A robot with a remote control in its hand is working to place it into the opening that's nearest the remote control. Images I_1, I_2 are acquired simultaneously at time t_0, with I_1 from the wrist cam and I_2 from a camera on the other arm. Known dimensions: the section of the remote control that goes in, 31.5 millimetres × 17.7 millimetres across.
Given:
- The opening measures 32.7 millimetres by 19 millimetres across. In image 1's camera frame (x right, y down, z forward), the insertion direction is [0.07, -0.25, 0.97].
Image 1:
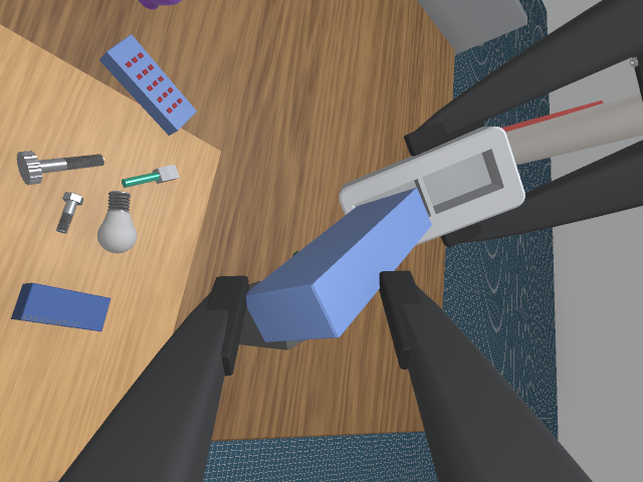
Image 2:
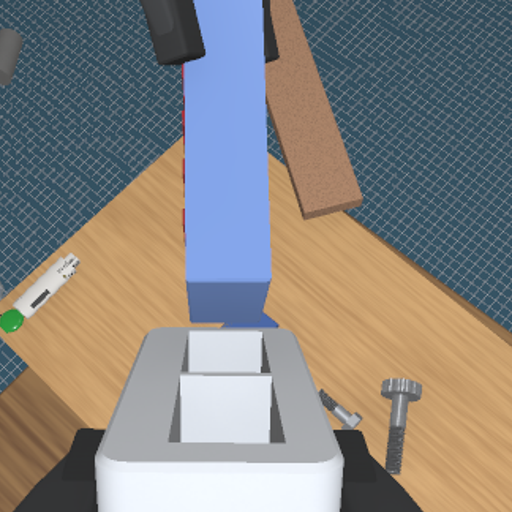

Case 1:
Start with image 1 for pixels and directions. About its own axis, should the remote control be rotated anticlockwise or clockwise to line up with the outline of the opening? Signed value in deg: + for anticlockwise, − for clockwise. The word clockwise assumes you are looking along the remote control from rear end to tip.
-1.2
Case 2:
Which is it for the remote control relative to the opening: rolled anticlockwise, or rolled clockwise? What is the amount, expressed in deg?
1.2° anticlockwise
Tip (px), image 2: (226, 304)
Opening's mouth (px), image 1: (391, 210)
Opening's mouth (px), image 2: (225, 349)
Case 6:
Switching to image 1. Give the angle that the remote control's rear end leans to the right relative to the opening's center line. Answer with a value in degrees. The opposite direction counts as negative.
-27.6
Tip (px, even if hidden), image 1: (393, 214)
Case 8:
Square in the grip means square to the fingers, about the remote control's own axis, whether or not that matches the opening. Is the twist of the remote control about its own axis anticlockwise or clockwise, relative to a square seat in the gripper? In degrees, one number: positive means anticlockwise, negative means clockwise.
28.0
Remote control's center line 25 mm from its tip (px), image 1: (369, 237)
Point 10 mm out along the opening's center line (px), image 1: (393, 214)
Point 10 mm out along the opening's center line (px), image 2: (225, 308)
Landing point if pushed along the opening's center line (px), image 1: (391, 210)
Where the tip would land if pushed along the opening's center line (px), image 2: (226, 349)
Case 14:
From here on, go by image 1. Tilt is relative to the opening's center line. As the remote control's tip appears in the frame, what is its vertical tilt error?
Tip tilted up
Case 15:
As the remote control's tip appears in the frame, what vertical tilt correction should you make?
Tip tilted down
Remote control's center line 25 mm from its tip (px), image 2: (224, 203)
